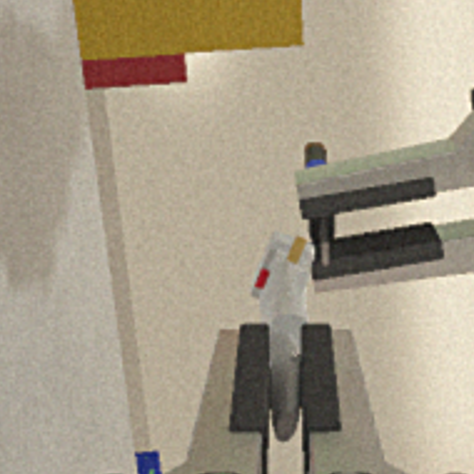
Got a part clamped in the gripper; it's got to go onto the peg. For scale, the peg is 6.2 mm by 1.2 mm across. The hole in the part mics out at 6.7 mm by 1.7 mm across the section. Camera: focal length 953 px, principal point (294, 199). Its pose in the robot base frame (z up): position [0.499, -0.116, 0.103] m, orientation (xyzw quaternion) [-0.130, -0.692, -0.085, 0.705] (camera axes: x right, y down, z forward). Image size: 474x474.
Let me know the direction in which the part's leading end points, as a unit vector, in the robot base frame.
[-1.00, 0.03, 0.01]
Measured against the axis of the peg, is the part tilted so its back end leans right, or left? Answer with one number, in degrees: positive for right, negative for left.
+1
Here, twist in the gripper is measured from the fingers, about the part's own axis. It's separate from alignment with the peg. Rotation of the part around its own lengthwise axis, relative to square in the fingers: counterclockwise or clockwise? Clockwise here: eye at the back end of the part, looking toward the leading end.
Clockwise
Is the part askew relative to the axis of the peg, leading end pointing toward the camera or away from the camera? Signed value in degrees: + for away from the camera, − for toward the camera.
+2
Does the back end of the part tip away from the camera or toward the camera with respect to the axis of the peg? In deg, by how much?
2° toward
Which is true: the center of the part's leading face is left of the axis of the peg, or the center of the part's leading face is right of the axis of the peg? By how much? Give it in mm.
11 mm left
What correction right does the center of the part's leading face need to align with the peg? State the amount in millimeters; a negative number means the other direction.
+11
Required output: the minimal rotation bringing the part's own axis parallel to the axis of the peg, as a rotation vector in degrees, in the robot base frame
[0, 1, 2]
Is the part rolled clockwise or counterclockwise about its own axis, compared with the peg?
Clockwise
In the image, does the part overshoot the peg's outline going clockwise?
Yes.
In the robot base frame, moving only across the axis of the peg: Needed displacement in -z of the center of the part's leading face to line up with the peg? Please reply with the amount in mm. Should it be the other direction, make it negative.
-11
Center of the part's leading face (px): (282, 264)
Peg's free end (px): (325, 254)
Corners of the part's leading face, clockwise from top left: (273, 228), (314, 244), (290, 299), (250, 284)
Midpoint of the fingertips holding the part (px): (285, 363)
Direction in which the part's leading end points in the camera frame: [-0.02, -0.27, 0.96]
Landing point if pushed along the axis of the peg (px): (282, 256)
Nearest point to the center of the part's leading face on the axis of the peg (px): (326, 262)
